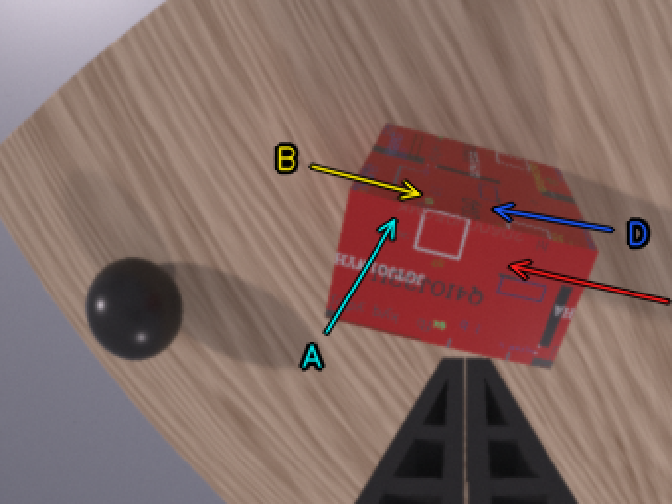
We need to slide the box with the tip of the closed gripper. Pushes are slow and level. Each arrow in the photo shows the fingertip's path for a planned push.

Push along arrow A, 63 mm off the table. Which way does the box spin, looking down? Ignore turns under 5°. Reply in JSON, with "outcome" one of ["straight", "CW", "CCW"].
{"outcome": "CW"}
